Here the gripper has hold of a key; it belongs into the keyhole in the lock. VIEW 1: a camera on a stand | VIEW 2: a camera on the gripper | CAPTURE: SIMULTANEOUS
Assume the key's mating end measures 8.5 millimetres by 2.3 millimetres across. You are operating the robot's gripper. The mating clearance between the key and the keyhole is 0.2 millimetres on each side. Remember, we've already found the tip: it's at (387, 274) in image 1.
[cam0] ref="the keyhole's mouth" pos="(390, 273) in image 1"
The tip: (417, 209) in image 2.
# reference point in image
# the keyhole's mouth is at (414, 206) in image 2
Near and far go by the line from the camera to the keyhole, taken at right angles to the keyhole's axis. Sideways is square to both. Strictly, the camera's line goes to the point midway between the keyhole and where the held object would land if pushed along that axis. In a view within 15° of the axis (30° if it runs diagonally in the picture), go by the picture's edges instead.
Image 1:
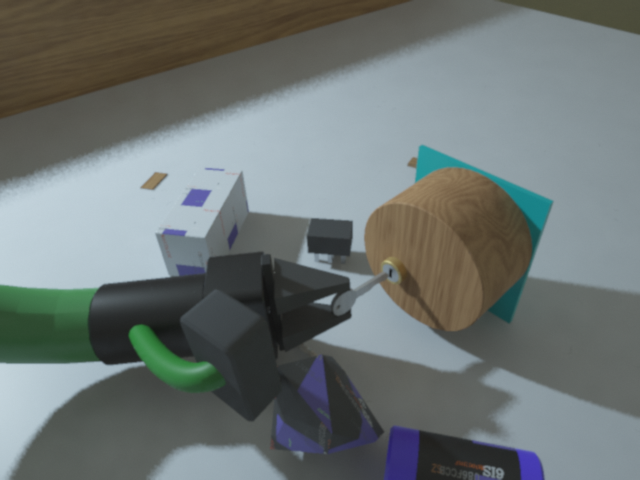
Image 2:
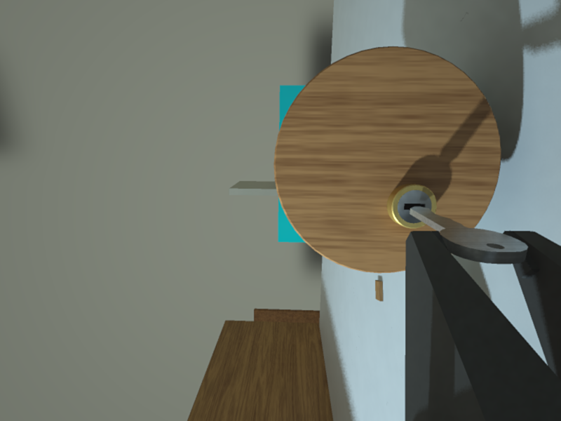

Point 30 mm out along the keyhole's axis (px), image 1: (361, 295)
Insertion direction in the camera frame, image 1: [0.73, -0.47, 0.50]
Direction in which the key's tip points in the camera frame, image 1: [0.80, -0.43, 0.41]
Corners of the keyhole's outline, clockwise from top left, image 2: (404, 203), (425, 203), (424, 210), (403, 209)
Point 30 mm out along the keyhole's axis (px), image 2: (453, 218)
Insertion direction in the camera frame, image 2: [0.04, -0.14, 0.99]
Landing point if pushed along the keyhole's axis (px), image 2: (414, 208)
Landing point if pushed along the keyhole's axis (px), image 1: (389, 272)

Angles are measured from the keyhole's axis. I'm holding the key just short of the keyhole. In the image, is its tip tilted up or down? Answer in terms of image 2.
Up

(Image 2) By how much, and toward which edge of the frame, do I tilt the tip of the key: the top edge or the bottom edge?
6° toward the bottom edge

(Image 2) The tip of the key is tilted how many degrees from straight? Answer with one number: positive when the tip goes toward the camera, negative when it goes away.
+4°

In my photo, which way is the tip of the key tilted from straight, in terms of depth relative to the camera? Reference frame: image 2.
Toward the camera

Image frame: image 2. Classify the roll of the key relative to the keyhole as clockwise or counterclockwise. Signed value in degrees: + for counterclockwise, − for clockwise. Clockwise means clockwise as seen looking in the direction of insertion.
1
